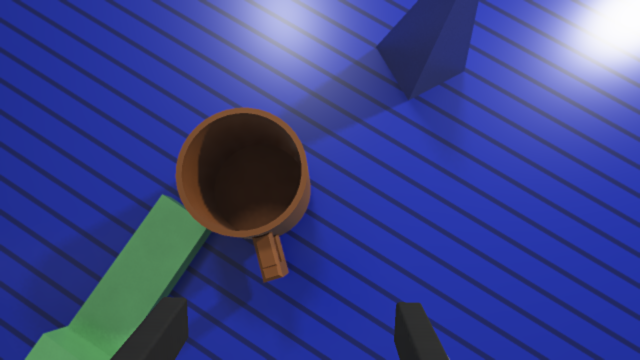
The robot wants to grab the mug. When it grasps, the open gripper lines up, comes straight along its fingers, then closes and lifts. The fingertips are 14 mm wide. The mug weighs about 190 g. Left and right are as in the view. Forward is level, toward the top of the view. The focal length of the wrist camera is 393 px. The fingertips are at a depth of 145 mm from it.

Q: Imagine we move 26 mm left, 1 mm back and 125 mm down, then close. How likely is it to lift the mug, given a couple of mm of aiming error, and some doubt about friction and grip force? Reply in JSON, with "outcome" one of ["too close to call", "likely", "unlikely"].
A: {"outcome": "unlikely"}
